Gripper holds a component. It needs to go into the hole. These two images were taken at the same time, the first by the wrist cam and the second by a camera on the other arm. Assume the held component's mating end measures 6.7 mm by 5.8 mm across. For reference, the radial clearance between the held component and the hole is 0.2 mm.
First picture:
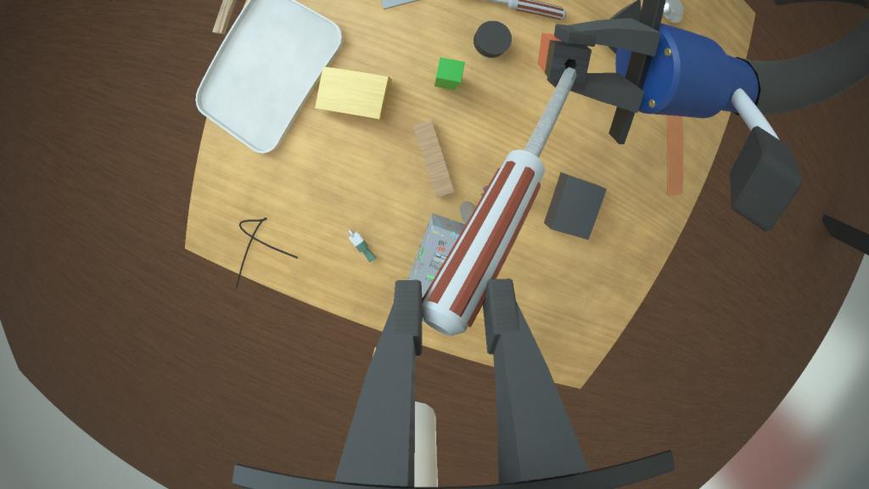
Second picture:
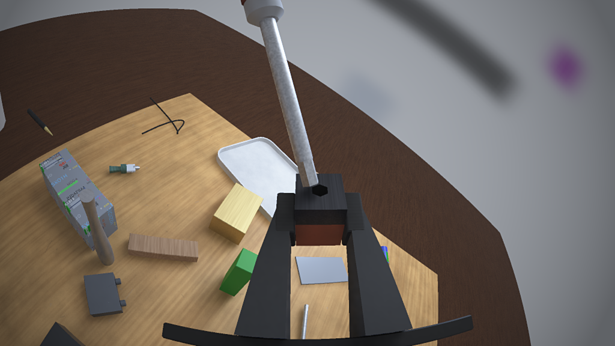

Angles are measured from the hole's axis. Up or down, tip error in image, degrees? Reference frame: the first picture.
Up 15°
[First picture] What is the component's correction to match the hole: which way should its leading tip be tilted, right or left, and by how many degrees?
Left, 30 degrees
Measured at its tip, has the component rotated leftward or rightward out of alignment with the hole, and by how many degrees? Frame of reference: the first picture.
Rightward, 30°
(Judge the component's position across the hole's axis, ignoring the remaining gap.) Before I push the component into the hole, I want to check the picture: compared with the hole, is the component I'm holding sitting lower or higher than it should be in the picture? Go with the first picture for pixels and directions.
lower
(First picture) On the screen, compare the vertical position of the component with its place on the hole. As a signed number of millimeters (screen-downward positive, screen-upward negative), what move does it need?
-3.5 mm
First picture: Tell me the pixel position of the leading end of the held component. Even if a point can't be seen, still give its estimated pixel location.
(570, 72)
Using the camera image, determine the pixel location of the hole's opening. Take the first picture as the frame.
(570, 64)
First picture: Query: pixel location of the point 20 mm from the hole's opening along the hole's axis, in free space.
(584, 79)
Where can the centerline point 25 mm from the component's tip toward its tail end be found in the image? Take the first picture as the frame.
(558, 98)
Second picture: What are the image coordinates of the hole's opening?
(319, 190)
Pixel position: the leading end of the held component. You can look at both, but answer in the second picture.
(311, 185)
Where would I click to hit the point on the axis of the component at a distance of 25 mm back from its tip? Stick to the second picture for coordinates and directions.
(294, 122)
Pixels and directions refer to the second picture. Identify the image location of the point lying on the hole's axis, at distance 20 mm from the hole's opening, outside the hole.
(322, 147)
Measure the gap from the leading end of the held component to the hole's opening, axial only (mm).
2.6
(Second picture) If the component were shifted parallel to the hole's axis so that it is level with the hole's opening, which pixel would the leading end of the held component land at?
(310, 190)
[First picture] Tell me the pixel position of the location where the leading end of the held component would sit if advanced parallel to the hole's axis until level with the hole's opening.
(569, 70)
